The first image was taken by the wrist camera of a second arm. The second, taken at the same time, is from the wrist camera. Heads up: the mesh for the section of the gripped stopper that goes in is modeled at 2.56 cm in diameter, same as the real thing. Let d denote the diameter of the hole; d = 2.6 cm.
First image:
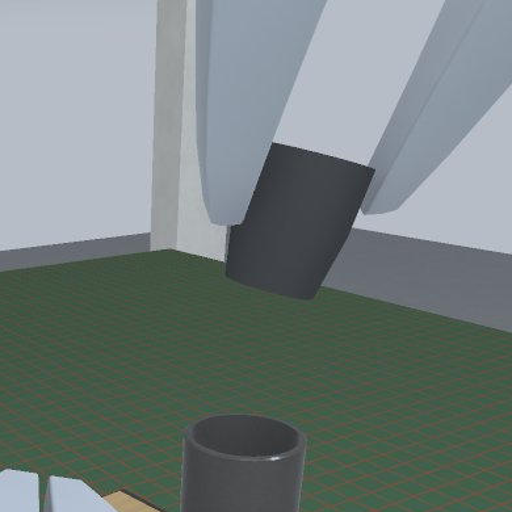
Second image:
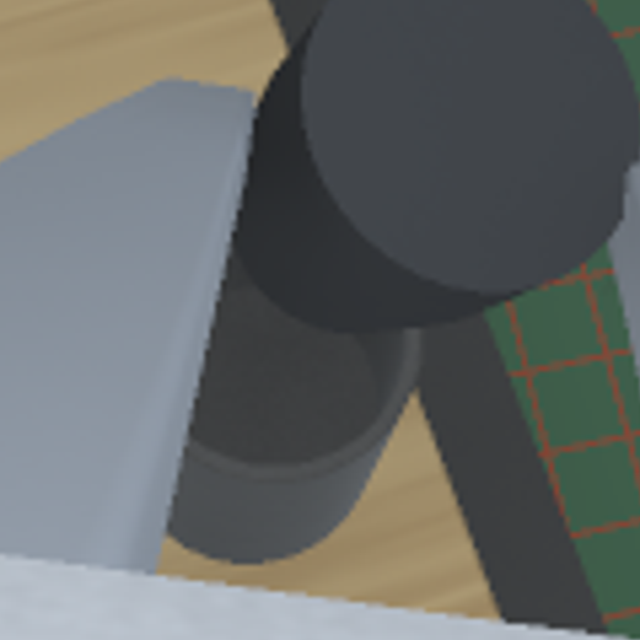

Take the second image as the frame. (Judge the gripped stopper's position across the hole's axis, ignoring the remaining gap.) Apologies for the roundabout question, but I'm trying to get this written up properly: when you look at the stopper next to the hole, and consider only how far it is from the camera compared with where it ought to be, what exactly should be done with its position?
Move it closer to the camera
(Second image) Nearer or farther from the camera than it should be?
farther
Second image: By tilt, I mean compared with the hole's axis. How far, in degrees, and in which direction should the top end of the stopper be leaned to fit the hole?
15° to the left
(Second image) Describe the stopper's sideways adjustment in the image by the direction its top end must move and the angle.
Left, 15°
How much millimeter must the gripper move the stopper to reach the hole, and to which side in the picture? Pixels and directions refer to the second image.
3 mm to the left
